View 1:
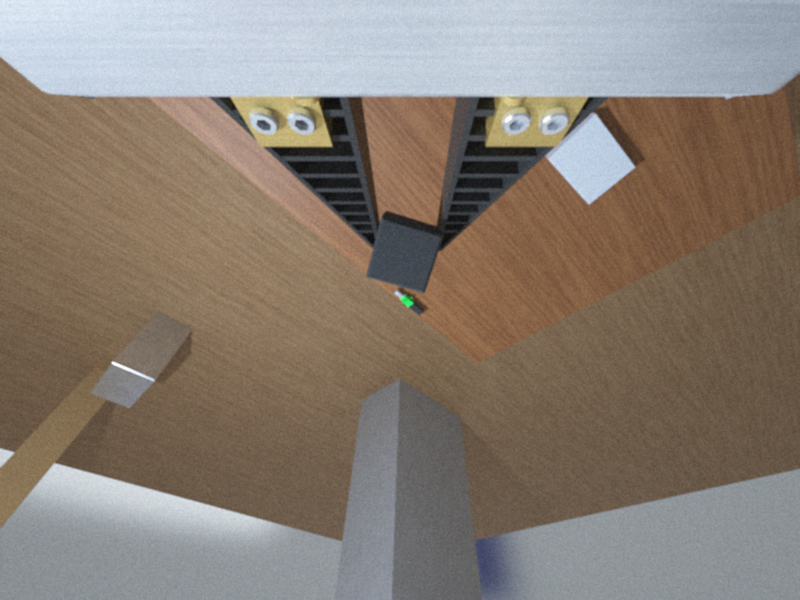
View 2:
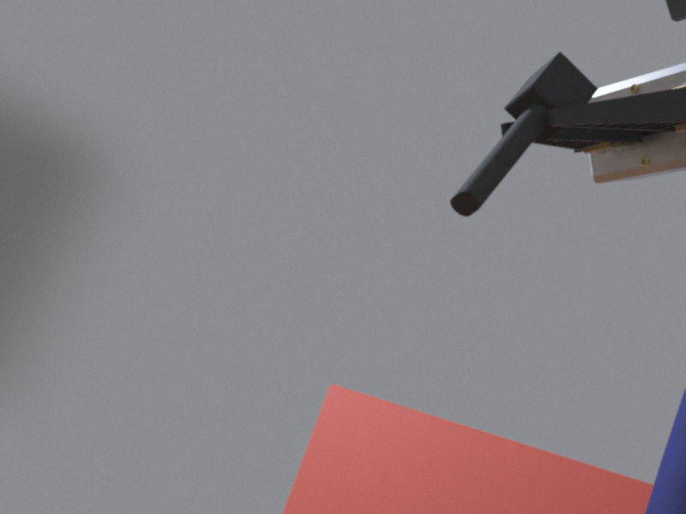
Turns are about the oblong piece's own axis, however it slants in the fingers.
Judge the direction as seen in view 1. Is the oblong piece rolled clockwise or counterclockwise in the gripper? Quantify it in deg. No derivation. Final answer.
17° clockwise
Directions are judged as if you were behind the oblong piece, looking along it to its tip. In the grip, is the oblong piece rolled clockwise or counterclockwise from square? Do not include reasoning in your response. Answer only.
Clockwise
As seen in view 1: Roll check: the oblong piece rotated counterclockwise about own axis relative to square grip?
No
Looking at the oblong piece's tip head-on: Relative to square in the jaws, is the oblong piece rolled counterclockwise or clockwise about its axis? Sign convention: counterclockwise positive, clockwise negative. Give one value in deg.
17
